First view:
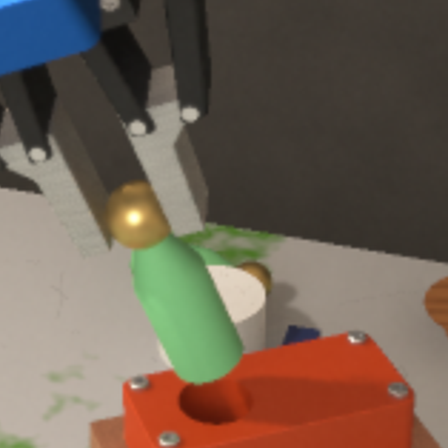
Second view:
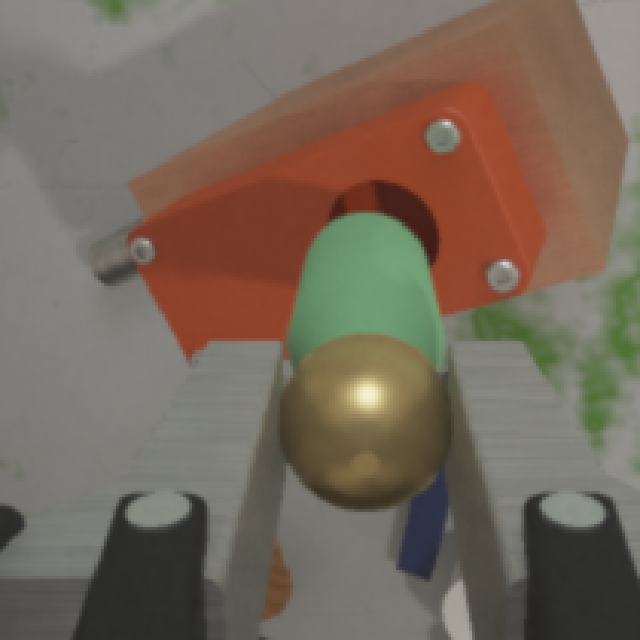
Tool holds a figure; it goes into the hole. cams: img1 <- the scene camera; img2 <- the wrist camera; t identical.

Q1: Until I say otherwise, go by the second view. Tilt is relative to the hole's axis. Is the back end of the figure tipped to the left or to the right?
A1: right

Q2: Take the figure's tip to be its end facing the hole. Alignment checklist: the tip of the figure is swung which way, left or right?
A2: left

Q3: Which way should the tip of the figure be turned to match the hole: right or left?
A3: Right

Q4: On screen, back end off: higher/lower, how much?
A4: Higher, 9°

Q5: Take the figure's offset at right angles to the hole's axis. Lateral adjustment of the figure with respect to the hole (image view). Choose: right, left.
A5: Left
